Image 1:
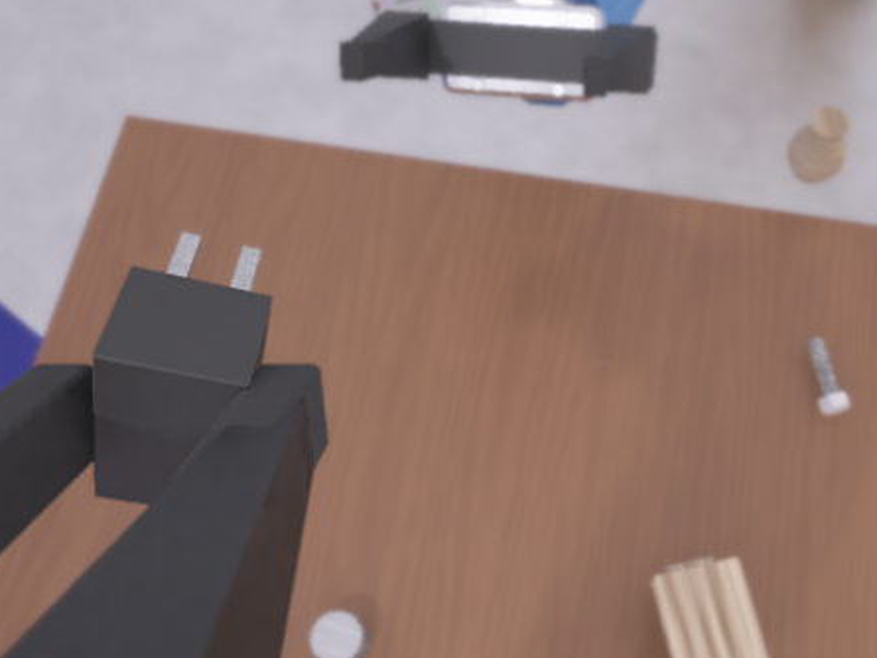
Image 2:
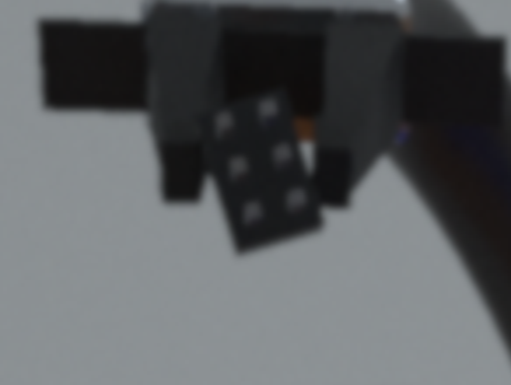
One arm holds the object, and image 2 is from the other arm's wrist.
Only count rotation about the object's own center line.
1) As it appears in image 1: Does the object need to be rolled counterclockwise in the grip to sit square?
yes

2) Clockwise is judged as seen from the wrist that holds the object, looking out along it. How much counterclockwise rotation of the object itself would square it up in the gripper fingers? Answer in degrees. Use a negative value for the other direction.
+18

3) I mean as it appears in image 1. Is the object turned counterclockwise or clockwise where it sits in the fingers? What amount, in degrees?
clockwise, 18°

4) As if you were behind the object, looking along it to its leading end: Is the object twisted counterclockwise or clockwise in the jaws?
clockwise
